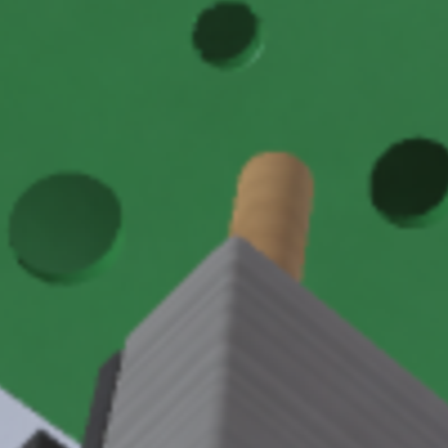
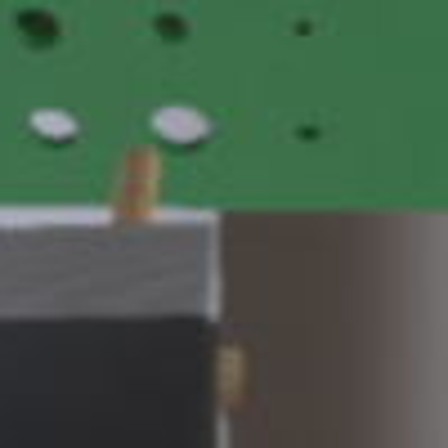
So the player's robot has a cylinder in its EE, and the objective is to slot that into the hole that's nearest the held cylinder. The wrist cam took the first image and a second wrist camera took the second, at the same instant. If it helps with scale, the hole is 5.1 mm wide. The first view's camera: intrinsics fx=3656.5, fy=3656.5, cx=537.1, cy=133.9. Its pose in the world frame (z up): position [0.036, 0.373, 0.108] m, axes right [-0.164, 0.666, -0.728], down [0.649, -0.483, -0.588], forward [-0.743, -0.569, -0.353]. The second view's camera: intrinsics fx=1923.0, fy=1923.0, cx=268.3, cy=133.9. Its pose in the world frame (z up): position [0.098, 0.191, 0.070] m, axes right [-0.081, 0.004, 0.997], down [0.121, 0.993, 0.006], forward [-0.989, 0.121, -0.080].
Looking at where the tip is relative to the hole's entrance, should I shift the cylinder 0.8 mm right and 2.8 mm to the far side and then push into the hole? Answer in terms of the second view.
Not yet. Tilt the cylinder's rear end 17° to the far side, pivoting on its tip. Then make that move, and guide it straight in.
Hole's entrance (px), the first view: (228, 36)
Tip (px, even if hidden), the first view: (276, 182)
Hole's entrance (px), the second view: (168, 29)
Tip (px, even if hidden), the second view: (140, 162)
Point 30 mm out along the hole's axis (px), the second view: (143, 176)
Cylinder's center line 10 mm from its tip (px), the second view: (134, 198)
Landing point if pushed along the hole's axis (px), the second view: (165, 12)
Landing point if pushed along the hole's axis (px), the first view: (204, 67)
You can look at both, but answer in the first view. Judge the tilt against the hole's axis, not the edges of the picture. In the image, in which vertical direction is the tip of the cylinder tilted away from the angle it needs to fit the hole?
Up
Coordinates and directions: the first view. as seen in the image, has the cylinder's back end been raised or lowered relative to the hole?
it's been lowered.
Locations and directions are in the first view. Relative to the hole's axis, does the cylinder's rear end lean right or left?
Left
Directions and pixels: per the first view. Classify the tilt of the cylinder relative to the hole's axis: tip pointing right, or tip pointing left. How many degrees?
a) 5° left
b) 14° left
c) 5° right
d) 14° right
d
